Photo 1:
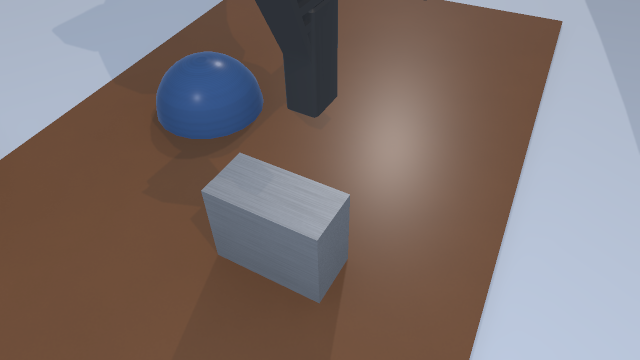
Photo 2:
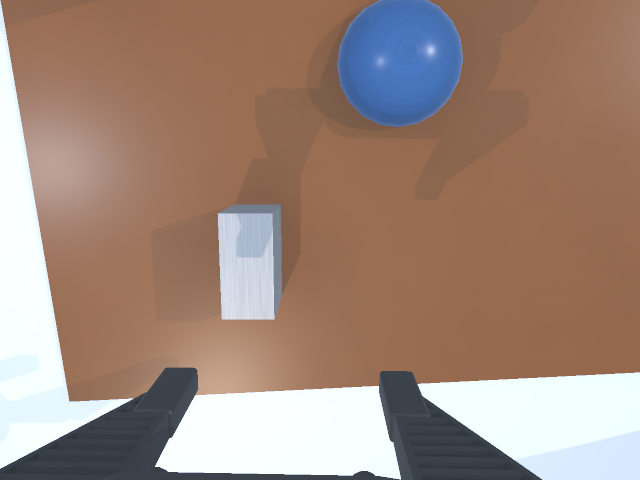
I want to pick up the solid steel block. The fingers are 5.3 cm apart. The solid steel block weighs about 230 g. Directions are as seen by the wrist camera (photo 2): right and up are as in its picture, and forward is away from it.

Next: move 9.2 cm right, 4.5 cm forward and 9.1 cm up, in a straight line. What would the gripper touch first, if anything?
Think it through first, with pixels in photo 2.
Path of the gripper's tip: (288, 380) to (532, 112)
Height above the table: 8.2 cm to 2.0 cm
Nothing is in the way.
Answer: Nothing
